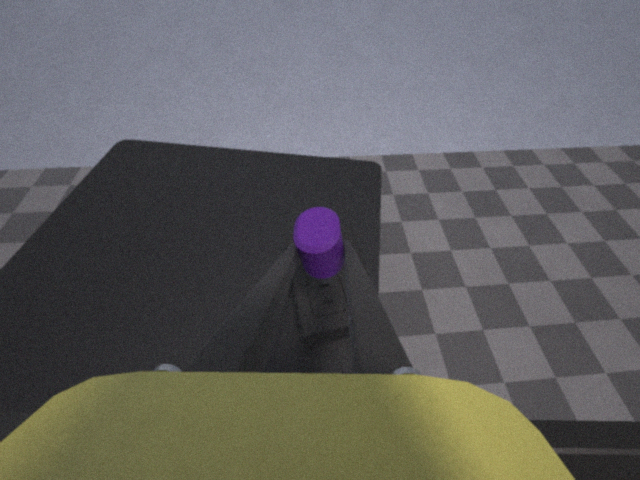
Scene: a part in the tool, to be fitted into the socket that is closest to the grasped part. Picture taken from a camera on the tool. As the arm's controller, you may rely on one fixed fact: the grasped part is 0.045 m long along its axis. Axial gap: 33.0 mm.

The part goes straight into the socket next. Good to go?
Not yet. Tilt the part's rear end 8° to the right and 3° further from the camera, pivoting on its leading end. Twist it 14° anticlockwise, as seen from its rear end. Shift the part 0.7 mm to the left and 3.8 mm further from the camera. Then push it straight in.
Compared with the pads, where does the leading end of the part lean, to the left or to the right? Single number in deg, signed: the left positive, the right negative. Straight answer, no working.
-6
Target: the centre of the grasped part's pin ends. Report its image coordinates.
[327, 272]
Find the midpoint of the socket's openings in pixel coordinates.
[326, 293]
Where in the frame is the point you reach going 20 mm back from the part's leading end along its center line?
[323, 254]
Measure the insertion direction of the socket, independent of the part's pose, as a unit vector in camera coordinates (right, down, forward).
[-0.02, 0.62, 0.78]
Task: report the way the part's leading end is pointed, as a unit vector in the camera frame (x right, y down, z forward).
[0.12, 0.57, 0.81]
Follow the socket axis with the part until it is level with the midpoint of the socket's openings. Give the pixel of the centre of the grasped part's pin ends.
[327, 298]
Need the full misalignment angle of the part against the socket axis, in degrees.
9
